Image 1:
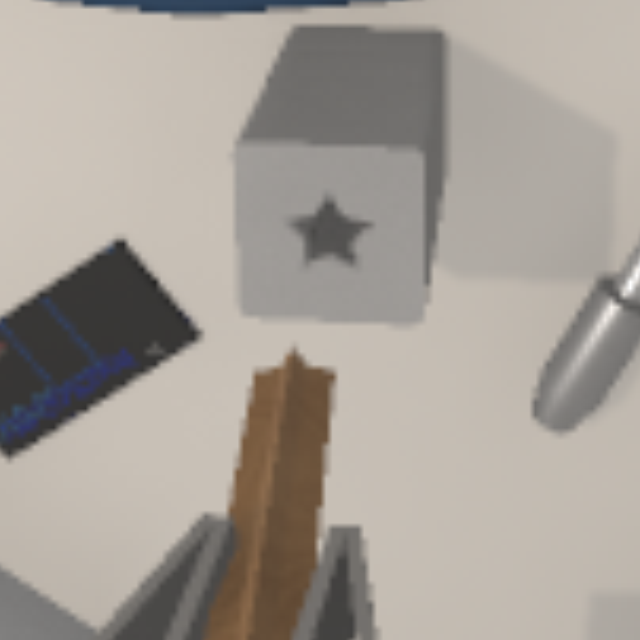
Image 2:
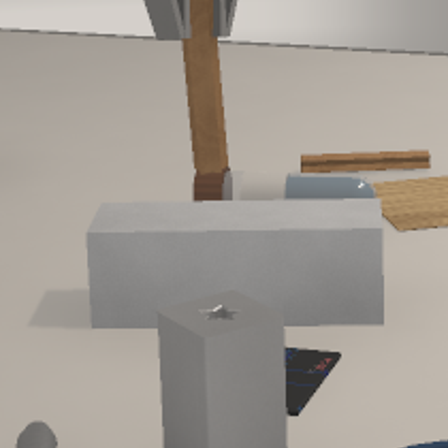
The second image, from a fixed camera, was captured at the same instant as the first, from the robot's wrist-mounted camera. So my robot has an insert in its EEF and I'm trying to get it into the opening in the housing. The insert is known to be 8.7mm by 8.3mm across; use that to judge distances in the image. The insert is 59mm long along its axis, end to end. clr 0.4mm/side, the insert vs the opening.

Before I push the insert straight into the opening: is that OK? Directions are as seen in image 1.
Not yet. Swing the insert's tail end 3.4 deg left, pivoting on its tip. Turn it 2.8 deg clockwise, as seen from its tail end. Shift the insert 1 mm left. Then slide it straight in.
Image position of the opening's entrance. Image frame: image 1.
(329, 235)
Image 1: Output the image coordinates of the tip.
(296, 381)
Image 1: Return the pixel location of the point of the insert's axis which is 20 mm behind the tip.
(282, 479)
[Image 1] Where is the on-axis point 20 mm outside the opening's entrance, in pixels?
(309, 305)
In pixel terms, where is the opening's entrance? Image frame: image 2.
(220, 313)
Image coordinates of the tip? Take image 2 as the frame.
(211, 169)
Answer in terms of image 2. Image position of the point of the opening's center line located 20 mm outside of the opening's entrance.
(217, 238)
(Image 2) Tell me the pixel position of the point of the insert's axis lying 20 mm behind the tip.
(204, 93)
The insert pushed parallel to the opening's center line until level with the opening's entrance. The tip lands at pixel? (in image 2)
(216, 313)
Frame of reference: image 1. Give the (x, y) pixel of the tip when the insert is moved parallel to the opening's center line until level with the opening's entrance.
(336, 236)
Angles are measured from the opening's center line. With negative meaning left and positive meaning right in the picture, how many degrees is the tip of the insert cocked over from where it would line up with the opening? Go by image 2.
2.9°
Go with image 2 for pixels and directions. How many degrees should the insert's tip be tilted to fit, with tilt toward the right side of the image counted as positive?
-2.9°
